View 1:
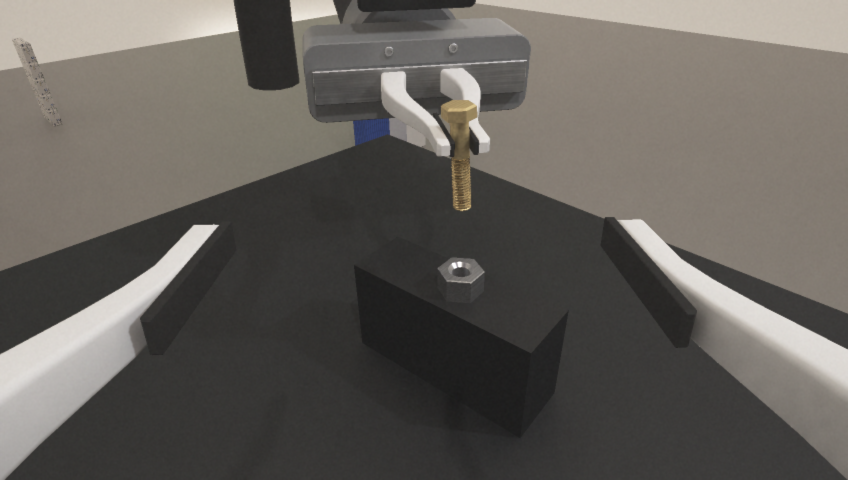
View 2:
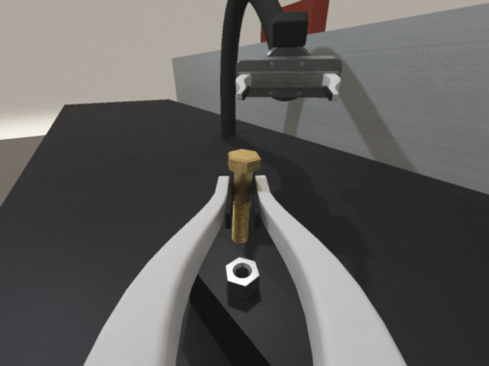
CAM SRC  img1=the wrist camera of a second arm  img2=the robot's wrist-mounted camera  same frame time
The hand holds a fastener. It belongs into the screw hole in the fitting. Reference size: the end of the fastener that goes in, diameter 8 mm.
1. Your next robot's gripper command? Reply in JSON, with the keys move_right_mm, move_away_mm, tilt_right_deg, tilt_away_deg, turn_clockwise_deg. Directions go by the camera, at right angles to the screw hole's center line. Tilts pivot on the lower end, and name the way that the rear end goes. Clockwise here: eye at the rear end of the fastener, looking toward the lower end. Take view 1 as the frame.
{"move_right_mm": 0.2, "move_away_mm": -5.7, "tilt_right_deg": 3, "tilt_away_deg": -1, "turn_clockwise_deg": 0}
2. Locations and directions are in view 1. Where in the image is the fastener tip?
[462, 206]
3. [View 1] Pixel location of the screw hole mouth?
[461, 269]
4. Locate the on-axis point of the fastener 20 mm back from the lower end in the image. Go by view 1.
[460, 164]
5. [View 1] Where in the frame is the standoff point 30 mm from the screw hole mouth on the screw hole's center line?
[462, 212]
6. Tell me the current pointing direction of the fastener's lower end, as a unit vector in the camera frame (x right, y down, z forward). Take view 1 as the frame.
[0.07, 0.85, 0.52]
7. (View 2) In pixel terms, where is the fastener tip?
[239, 238]
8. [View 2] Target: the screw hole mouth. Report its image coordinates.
[242, 270]
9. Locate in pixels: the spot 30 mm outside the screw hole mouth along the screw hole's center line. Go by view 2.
[242, 230]
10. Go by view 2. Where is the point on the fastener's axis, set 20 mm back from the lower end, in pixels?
[241, 206]
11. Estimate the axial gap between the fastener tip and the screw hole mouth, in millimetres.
29.4
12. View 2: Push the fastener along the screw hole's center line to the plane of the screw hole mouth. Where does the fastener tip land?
[240, 278]
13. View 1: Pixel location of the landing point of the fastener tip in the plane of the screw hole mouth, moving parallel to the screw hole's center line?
[460, 262]
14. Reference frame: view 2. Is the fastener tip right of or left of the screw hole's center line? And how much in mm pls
1.3 mm left
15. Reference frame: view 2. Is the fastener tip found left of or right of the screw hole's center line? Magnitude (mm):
1.3 mm left
